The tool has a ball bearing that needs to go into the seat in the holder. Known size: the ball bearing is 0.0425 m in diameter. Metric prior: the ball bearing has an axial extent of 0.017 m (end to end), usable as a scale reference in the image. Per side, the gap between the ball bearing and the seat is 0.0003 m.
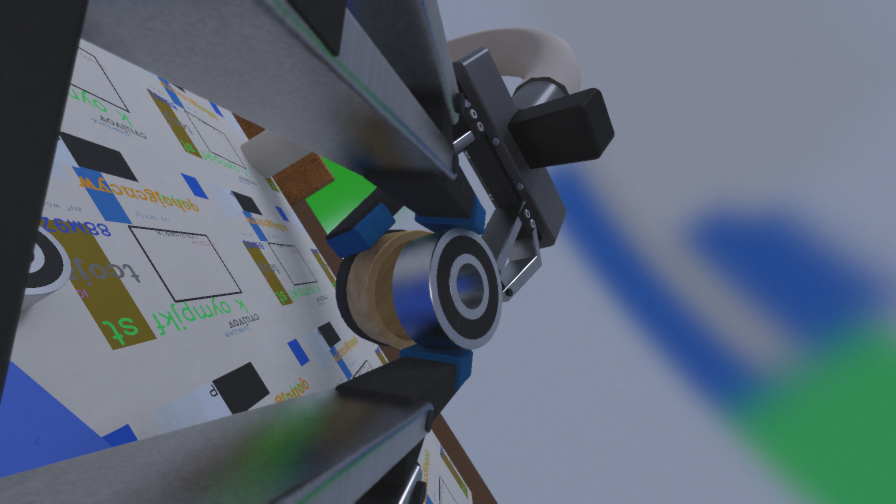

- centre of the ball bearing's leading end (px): (434,291)
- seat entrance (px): (421,290)
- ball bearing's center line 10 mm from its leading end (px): (455,288)
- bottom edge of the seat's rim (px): (414,341)
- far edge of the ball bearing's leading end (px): (468,297)
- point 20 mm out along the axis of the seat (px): (451,293)
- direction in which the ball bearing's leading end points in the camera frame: [-0.77, 0.18, 0.61]
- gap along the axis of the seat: 16.5 mm
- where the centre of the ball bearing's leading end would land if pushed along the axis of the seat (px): (410,288)
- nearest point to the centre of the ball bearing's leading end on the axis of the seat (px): (445,292)
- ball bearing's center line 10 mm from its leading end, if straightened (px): (451,293)
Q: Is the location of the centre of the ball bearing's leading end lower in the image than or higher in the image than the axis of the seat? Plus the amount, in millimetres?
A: 0.1 mm higher
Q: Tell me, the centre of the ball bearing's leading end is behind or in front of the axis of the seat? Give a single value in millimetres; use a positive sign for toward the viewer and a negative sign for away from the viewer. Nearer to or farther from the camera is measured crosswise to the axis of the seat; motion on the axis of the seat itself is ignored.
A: +5.3
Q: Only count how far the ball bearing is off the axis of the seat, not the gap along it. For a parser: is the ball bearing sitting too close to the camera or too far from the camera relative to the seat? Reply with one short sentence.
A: It is too close to the camera.
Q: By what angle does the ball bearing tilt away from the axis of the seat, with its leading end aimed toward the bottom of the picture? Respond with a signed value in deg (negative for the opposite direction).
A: +11
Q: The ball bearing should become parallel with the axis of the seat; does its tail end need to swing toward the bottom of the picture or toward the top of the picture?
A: down
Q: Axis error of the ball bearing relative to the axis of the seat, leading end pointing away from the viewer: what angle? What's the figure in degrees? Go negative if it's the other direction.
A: -11
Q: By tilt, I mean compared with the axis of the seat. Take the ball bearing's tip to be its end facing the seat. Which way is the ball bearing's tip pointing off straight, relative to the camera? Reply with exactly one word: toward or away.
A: toward
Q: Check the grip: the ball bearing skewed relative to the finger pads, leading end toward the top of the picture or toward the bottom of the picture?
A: down
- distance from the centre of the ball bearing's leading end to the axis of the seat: 5.3 mm
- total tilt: 16°
